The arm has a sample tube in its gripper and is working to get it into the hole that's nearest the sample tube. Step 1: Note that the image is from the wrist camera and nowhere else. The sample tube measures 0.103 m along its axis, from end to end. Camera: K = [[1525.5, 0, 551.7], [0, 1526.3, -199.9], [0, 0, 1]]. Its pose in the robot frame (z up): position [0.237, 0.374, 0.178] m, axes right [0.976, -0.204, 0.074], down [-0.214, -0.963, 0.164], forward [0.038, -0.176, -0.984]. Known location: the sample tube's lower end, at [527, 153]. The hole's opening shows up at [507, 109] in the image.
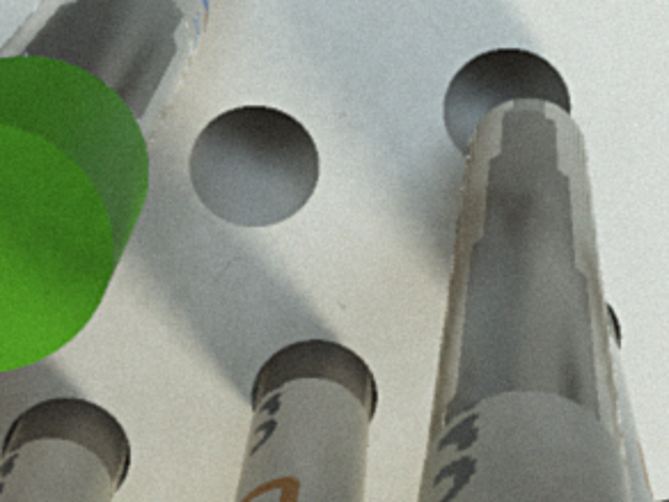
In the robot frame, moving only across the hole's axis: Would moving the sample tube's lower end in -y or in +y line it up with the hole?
+y

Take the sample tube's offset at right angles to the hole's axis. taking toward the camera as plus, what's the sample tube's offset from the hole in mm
-2.0 mm

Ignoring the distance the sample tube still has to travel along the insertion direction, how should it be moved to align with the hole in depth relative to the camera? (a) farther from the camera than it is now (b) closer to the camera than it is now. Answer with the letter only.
b

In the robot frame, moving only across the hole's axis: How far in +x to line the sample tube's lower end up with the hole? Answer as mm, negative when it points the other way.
-1.0

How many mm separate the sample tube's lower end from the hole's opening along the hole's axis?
5.0 mm

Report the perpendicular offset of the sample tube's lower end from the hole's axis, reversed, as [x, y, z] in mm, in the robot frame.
[-1.0, 2.1, 0.0]

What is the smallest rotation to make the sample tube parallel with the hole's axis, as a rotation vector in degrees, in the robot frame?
[6, 2, 0]

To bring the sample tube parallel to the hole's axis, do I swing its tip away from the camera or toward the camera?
toward

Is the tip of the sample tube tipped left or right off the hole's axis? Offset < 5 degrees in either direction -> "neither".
neither

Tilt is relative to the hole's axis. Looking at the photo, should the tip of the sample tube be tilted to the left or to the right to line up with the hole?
To the left.

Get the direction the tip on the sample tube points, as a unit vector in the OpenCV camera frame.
[-0.01, -0.07, 1.00]

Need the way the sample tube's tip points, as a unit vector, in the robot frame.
[0.04, -0.10, -0.99]

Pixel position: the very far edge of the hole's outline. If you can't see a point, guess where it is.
[515, 169]

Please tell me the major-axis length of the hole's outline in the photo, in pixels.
128 px

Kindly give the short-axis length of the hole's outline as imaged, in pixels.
121 px

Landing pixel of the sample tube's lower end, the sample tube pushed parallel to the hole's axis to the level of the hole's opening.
[523, 129]
